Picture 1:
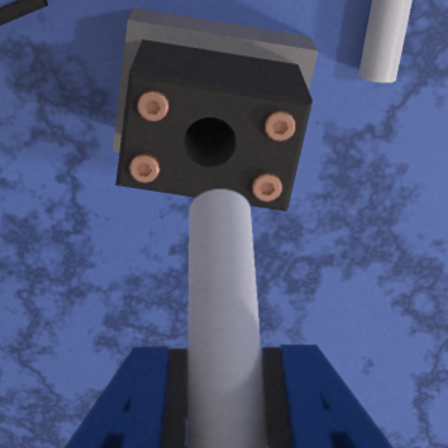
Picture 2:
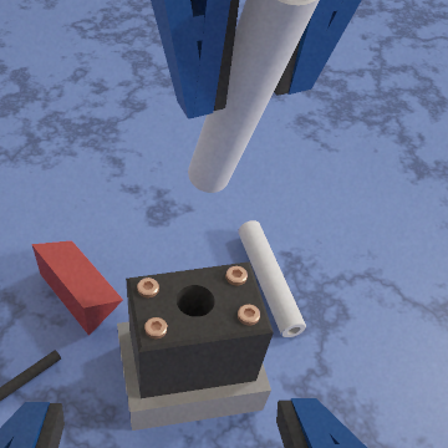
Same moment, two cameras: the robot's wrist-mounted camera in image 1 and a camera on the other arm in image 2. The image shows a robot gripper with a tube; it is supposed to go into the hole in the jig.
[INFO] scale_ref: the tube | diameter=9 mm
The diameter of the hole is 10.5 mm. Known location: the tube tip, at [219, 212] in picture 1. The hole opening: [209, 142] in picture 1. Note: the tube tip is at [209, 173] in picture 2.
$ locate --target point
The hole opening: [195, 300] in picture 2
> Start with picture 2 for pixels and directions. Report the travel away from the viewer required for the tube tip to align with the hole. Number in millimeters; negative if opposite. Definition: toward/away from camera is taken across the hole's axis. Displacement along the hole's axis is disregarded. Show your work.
Picture 2: tip at [209, 173], hole at [195, 300]
Picture 1: tip at [219, 212], hole at [209, 142]
Let g be the gap along the axis, d the offset away from picture 2's camera, and s the offset to the right in picture 2
s ≈ -0.2 mm
In picture 2 it looks 27.0 mm out along the axis: 0.56 g + 0.83 d = 27.0
In picture 1 it looks 10.2 mm out along the axis: 0.33 g - 0.85 d + 0.4 s = 10.2
Solving: g = 42.0 mm, d = 4.2 mm
=> -4.2

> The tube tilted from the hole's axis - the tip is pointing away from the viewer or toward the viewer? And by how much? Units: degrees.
16° away

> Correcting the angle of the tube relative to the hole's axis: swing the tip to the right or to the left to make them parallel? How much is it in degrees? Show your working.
Tip at [209, 173]
30 mm back along its center line: [249, 76]
If it were straight, that would be at [224, 36]
The difference has a component of 29.1 px to the right
At about 6.2 px/mm, that's 29.1 / 6.2 = 4.7 mm
Its back end leans asin(4.7 / 30) = 9° that way, so its tip points to the left
=> 9° right
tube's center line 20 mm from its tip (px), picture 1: [223, 318]
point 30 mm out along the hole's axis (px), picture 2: [203, 226]
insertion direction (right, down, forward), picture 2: [0.01, 0.55, 0.84]
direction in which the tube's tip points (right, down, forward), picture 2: [-0.11, 0.27, 0.96]
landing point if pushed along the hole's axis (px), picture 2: [196, 288]
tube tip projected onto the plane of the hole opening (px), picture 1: [218, 123]

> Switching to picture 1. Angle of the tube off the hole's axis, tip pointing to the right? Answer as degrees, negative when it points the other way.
-1

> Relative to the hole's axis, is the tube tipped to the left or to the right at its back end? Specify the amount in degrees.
1° right
